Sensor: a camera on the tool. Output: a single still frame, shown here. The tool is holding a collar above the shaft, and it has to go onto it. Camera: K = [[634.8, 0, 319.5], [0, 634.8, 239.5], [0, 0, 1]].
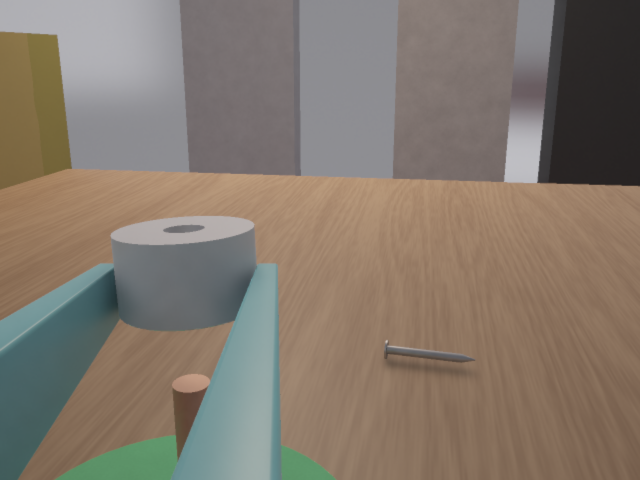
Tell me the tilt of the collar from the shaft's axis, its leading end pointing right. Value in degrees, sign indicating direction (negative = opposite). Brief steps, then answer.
Leading end at (190, 307)
10 mm back along its center line: (187, 267)
If it were straight, that would be at (188, 268)
The difference has a component of 0.9 px left
At about 4.26 px/mm, that's 0.9 / 4.26 = 0.2 mm
Its rear end leans asin(0.2 / 10) = 1° that way, so its leading end points right
Final answer: 1
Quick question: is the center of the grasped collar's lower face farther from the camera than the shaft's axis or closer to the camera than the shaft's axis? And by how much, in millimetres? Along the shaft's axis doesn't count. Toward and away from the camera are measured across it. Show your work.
Leading end at (190, 307), shaft at (191, 383)
Gap along the axis ≈ 18.3 mm
Pushed straight on, it lands at (194, 375)
Its miss has a component of 7.6 px farther from the camera
Scale that way ≈ 1.92 px/mm
Offset = 7.6 / 1.92 = 4.0 mm
Final answer: Farther, 4.0 mm
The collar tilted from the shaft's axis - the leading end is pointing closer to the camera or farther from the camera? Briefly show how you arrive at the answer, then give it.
If it were straight, the collar would be seen about 68° from end-on
It's seen about 72° from end-on
Its rear end leans 72 - 68 = 4° farther from the camera, so its leading end points closer to the camera
Final answer: Closer
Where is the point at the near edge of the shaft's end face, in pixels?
(191, 392)
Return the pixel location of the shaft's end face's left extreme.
(172, 385)
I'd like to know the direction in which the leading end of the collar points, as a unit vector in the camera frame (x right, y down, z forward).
[0.04, 0.98, 0.22]
